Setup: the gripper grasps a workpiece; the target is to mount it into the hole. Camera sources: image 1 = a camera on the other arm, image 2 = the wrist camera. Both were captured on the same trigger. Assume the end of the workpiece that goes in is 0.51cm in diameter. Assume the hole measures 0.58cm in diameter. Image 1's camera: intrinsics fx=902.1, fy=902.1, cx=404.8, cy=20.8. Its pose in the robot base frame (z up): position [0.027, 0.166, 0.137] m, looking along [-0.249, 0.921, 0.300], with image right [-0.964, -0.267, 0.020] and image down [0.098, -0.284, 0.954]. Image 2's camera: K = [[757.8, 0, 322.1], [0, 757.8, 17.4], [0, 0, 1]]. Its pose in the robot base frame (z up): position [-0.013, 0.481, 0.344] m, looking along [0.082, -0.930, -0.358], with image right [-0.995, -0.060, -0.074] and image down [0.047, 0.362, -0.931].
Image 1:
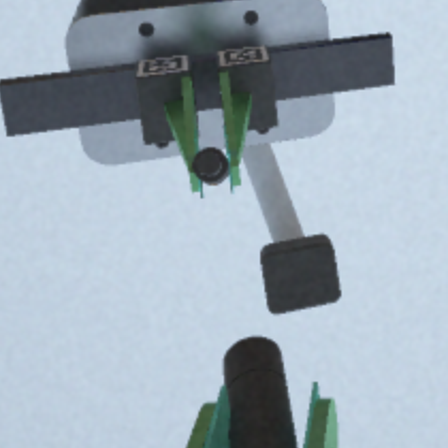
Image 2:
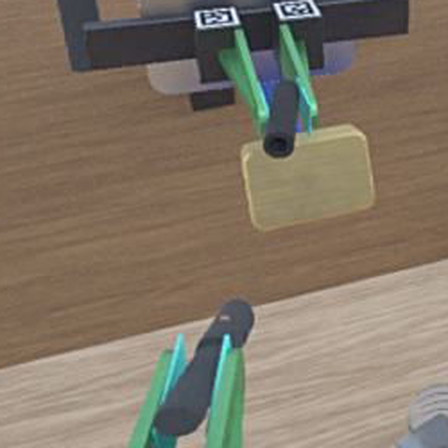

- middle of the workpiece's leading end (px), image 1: (209, 163)
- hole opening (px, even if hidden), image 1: (252, 360)
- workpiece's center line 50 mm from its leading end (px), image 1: (215, 173)
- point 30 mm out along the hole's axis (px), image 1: (238, 253)
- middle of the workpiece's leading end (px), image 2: (240, 311)
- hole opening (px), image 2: (278, 145)
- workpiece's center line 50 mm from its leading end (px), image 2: (194, 390)
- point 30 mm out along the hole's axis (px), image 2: (269, 210)
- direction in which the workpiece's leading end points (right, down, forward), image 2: [0.04, 0.13, 0.99]
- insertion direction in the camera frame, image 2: [0.03, -0.40, 0.91]
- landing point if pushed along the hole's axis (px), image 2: (266, 158)
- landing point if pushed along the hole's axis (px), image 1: (225, 343)
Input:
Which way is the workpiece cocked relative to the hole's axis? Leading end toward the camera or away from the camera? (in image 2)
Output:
away
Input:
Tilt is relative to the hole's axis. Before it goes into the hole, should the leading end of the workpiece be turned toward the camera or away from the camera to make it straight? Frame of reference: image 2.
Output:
toward
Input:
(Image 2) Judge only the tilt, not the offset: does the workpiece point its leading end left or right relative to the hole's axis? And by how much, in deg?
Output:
right, 5.5°
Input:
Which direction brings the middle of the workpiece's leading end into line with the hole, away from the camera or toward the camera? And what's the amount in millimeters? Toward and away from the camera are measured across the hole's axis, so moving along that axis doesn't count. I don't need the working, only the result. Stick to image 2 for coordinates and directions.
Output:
toward, 5.0 mm
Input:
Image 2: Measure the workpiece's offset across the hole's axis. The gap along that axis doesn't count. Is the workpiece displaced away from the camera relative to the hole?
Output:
Yes
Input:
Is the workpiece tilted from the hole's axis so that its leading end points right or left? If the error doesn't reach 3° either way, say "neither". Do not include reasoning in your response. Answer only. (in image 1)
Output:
neither
